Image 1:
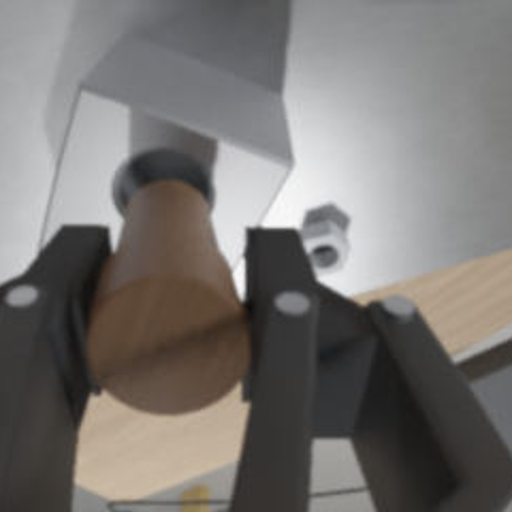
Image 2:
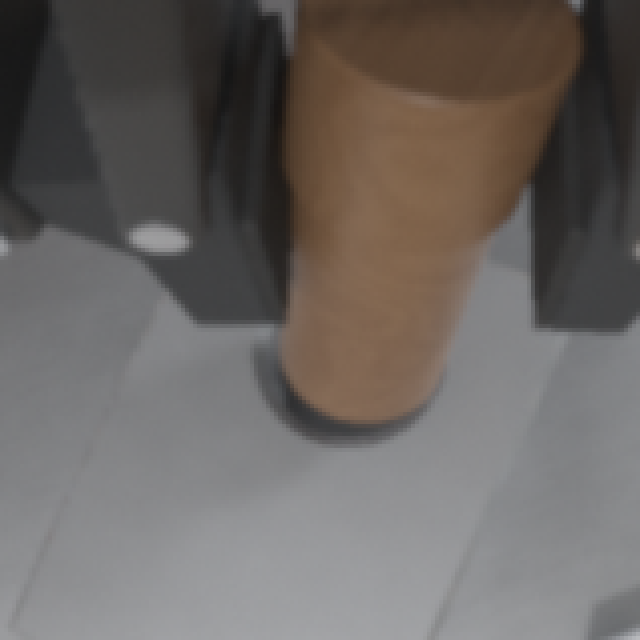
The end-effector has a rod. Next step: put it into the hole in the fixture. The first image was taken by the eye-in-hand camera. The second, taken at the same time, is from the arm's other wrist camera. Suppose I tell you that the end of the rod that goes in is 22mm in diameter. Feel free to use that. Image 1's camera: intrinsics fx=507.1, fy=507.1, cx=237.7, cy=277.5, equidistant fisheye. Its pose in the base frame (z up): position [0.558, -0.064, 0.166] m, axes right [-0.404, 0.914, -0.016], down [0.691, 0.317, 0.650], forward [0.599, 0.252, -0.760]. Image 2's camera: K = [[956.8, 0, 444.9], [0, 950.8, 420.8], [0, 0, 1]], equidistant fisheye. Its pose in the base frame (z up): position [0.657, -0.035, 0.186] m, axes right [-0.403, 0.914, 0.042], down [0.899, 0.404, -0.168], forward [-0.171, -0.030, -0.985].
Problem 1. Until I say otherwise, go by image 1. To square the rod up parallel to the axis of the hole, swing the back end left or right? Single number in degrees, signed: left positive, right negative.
4
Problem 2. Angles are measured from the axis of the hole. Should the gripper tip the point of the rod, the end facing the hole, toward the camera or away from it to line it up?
Toward the camera
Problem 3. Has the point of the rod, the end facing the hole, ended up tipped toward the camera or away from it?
Away from it
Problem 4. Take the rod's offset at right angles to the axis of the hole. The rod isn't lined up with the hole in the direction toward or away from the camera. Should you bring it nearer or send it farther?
Nearer
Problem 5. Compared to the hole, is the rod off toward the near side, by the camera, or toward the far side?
Toward the far side, 1 mm.
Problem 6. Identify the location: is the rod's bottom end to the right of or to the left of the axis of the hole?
Right
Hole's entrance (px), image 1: [162, 195]
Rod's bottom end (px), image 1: [167, 223]
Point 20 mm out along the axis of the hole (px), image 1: [151, 240]
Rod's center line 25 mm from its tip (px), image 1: [167, 261]
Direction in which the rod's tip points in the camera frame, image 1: [-0.13, -0.41, 0.90]
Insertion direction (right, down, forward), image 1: [0.02, -0.65, 0.76]
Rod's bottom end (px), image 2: [362, 348]
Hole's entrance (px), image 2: [349, 351]
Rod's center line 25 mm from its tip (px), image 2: [387, 237]
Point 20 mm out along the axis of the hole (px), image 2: [340, 312]
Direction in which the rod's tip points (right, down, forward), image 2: [-0.18, 0.43, 0.89]
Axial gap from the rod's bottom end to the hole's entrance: 0.010 m
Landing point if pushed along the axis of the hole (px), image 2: [365, 364]
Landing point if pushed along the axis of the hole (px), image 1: [172, 202]
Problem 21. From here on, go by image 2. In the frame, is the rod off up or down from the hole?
down
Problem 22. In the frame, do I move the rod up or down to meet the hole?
up
